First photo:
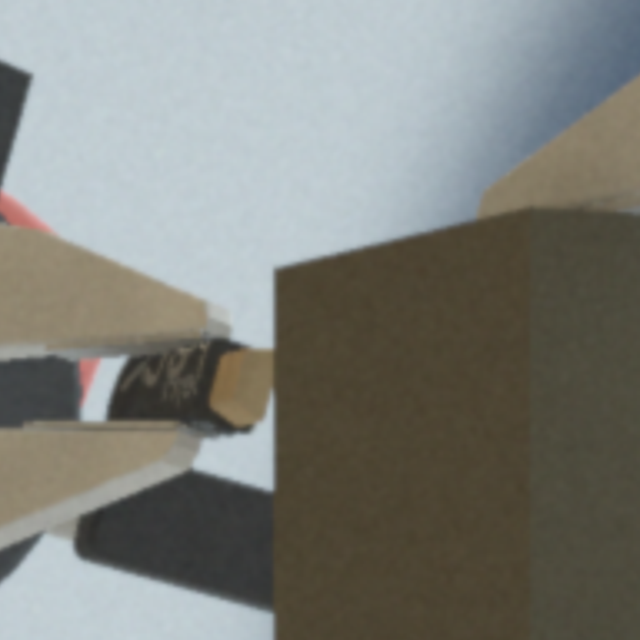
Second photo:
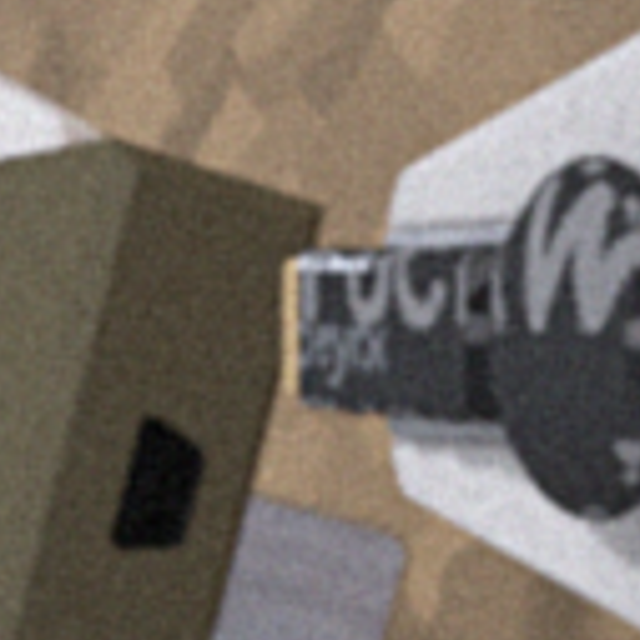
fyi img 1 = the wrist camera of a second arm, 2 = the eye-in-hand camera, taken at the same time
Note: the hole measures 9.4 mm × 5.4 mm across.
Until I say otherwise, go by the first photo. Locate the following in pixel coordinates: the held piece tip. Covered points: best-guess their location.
(256, 380)

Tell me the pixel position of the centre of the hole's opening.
(328, 490)

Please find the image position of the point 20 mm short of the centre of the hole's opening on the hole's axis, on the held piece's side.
(237, 489)

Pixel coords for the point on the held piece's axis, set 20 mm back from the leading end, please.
(184, 396)

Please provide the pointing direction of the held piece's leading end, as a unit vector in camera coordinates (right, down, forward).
[0.28, -0.04, -0.96]

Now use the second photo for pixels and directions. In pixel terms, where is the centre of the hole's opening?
(161, 489)

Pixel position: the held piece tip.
(316, 327)

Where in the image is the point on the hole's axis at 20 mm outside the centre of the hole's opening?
(302, 508)

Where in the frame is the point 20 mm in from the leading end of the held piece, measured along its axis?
(469, 333)

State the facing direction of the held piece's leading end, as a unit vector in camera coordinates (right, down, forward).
[-0.18, 0.00, 0.98]

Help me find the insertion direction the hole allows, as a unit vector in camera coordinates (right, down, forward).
[-0.24, 0.02, 0.97]

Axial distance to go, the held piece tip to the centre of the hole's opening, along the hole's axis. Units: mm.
12.2 mm

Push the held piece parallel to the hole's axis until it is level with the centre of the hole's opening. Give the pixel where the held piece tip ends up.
(230, 328)

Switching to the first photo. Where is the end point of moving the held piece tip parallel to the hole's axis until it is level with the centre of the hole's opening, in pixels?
(313, 373)

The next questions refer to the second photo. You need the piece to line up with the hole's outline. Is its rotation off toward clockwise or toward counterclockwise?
It's off toward counterclockwise.

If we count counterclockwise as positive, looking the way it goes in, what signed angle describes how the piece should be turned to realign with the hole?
-16°

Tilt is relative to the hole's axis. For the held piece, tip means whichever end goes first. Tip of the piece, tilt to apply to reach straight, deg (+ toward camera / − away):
3°

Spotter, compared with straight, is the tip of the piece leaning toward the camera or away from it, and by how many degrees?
Away from the camera, 3°

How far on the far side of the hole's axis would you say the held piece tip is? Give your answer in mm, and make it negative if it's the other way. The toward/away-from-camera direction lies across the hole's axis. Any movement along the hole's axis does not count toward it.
4.3

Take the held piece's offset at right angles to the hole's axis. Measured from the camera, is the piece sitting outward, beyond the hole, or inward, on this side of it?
Outward

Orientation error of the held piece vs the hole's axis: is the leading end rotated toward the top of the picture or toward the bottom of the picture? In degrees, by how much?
Up, 1°

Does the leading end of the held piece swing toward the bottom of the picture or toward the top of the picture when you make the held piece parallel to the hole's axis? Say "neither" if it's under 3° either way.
neither

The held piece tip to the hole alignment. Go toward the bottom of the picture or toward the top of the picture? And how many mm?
Down, 11.0 mm

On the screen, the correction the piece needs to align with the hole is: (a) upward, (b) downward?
(b) downward
